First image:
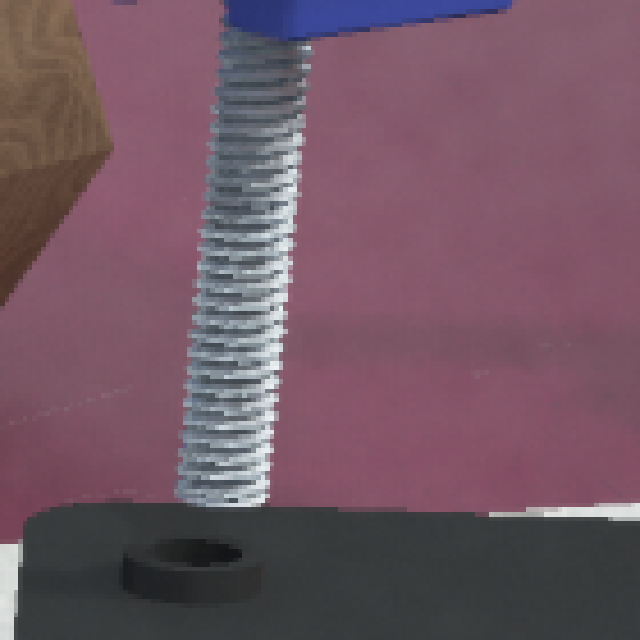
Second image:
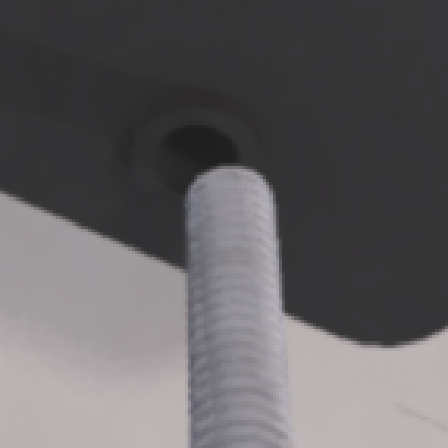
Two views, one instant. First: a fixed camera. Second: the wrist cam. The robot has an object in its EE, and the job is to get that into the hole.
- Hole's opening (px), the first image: (194, 552)
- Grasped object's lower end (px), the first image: (220, 497)
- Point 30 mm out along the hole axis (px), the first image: (216, 208)
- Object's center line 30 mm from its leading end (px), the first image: (255, 151)
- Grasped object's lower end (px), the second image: (229, 199)
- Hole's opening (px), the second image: (196, 160)
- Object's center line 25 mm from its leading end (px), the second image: (240, 424)
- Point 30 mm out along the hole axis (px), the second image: (183, 423)
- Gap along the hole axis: 5.7 mm
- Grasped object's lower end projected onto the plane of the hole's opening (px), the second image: (230, 157)
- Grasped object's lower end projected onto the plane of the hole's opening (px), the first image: (216, 561)
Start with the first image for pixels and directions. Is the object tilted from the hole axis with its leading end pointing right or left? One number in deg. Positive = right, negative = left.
-2
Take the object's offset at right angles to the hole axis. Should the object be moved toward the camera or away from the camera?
away from the camera
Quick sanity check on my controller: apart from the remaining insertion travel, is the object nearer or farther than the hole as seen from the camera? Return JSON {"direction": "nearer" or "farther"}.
{"direction": "nearer"}
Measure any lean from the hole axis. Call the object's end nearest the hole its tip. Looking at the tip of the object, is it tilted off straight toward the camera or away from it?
Away
